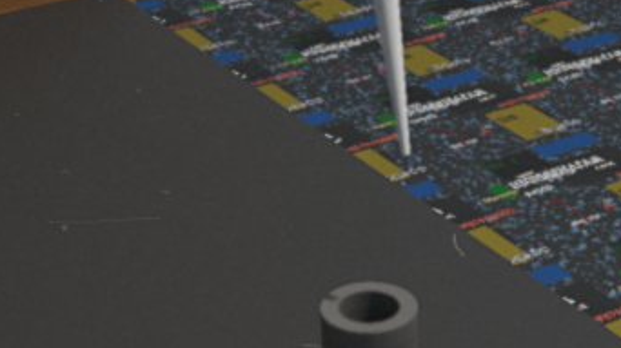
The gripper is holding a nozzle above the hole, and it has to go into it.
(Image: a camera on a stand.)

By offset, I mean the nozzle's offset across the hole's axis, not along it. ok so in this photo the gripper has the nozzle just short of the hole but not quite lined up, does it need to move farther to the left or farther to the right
farther to the left
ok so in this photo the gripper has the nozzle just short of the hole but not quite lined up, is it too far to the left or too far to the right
too far to the right
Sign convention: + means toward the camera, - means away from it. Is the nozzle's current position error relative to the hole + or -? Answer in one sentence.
The error is -.
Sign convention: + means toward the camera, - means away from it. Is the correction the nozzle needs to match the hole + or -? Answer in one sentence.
The correction is +.
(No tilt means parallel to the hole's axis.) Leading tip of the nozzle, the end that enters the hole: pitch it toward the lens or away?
Away
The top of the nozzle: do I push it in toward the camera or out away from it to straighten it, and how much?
In toward the camera, 12.4 degrees
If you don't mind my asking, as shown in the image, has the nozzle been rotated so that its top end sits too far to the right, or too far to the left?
Its top end sits 7.0° too far to the left.
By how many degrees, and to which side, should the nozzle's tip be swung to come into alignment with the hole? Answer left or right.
7.0 degrees, left
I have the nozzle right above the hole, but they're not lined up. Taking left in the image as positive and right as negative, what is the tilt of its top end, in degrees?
7.0°
